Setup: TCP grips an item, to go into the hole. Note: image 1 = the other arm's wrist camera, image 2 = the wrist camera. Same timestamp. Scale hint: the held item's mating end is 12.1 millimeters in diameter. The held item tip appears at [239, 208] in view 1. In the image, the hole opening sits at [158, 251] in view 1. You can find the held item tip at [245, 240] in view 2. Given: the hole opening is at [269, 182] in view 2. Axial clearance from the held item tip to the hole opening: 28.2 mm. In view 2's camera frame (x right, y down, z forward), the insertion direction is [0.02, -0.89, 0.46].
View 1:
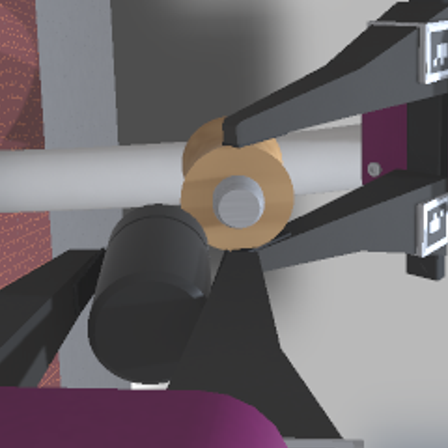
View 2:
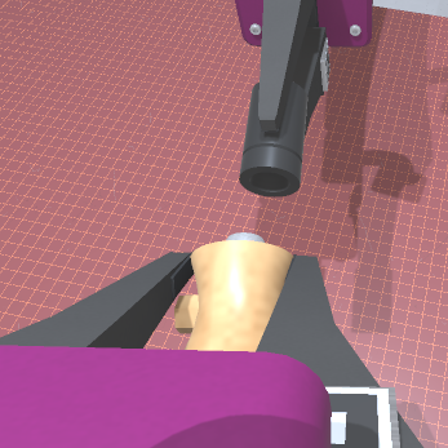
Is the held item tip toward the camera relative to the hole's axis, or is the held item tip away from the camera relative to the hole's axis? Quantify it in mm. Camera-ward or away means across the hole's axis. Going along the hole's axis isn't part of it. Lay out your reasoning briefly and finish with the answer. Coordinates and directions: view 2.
View 2: tip at [245, 240], hole at [269, 182]
View 1: tip at [239, 208], hole at [158, 251]
Let g be the gap along the axis, d the offset away from view 2's camera, and s the offset to the right in view 2
s ≈ -4.9 mm
In view 2 it looks 16.2 mm out along the axis: 0.87 g + 0.5 d + 0.01 s = 16.2
In view 1 it looks 17.3 mm across the axis (right is positive): -0.93 d - 0.35 s = 17.3
Solving: g = 28.3 mm, d = -16.8 mm
Answer: toward, 16.8 mm

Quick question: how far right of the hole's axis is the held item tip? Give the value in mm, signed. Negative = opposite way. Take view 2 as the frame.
-4.9

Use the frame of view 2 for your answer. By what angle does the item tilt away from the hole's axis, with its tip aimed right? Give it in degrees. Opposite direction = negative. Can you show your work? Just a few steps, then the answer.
Tip at [245, 240]
20 mm back along its center line: [240, 312]
If it were straight, that would be at [236, 312]
The difference has a component of 4.5 px right
At about 4.07 px/mm, that's 4.5 / 4.07 = 1.1 mm
Its tail end leans asin(1.1 / 20) = 3° that way, so its tip points left
Answer: -3
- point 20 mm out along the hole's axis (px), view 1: [161, 219]
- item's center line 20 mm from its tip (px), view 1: [235, 180]
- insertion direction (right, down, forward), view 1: [0.16, 0.30, -0.94]
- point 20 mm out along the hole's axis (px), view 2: [263, 239]
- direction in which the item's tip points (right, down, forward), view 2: [-0.04, -0.88, 0.46]
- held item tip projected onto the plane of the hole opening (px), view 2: [257, 152]
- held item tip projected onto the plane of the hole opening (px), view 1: [248, 251]

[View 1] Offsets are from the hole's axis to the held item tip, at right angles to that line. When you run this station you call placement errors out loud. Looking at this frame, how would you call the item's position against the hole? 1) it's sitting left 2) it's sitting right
2

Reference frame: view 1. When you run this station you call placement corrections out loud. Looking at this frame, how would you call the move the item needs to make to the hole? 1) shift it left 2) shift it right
1
